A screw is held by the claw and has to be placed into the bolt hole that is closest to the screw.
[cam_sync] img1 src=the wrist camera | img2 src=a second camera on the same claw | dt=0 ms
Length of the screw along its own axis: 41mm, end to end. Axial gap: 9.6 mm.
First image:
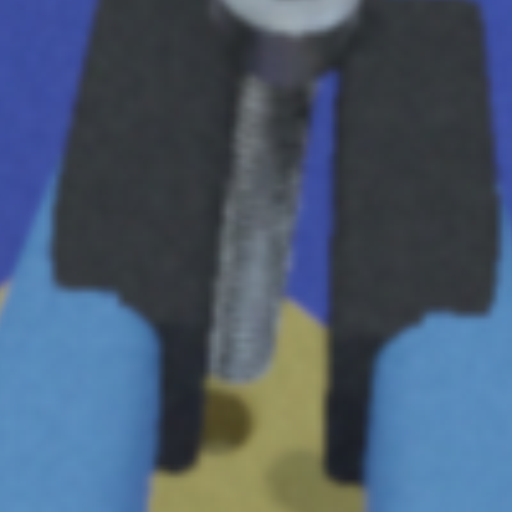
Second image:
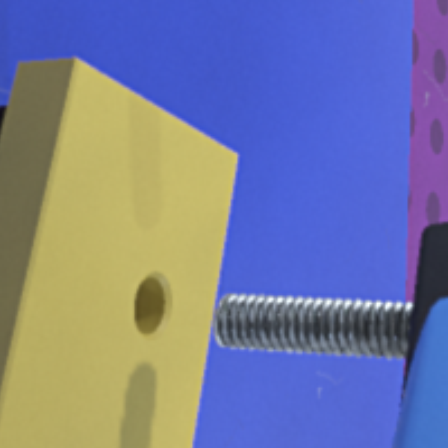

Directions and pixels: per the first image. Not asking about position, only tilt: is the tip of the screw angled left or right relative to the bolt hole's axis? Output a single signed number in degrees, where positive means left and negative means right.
3.2
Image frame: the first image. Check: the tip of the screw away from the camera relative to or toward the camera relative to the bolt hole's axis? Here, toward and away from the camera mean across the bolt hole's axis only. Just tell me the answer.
Toward
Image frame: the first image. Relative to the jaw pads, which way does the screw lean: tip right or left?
Left
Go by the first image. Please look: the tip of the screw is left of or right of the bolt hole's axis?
Right
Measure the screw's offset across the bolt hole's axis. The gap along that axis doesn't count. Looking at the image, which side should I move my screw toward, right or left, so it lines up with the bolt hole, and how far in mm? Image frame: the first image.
Left, 1.4 mm
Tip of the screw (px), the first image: (235, 355)
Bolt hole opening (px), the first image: (214, 417)
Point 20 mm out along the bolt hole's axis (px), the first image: (221, 260)
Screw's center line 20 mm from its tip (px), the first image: (259, 187)
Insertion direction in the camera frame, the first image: [0.00, 0.71, 0.71]
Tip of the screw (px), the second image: (225, 320)
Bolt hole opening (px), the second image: (153, 305)
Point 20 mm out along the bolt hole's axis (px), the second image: (309, 304)
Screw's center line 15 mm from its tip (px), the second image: (347, 327)
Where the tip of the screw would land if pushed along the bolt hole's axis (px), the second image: (152, 320)
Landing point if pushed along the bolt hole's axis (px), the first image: (231, 427)
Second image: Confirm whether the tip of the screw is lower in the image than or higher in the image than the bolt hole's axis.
Lower
